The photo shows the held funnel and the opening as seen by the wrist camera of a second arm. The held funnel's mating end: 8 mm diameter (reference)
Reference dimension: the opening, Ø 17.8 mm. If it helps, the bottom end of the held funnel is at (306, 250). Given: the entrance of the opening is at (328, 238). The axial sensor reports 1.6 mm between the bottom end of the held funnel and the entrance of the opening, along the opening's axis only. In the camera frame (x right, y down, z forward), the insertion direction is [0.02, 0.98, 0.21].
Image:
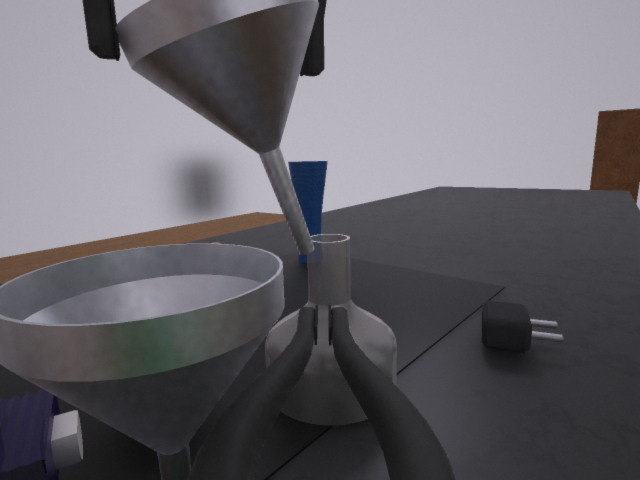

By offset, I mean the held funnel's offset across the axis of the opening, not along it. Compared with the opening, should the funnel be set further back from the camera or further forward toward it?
Further back
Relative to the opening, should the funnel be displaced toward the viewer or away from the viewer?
Away from the viewer
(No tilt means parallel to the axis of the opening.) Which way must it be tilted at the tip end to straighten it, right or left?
left
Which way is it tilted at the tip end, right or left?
right
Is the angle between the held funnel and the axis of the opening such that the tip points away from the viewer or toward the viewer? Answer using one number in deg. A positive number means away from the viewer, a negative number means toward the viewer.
11
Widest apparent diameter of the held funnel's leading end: 16 px
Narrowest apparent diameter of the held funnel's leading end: 6 px
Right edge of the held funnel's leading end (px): (314, 248)
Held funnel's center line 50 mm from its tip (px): (260, 127)
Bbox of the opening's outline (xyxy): [309, 234, 346, 241]
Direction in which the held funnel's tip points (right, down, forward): [0.31, 0.87, 0.38]
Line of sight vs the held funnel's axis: 67°
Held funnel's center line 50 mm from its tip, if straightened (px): (302, 119)
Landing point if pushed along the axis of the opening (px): (307, 254)
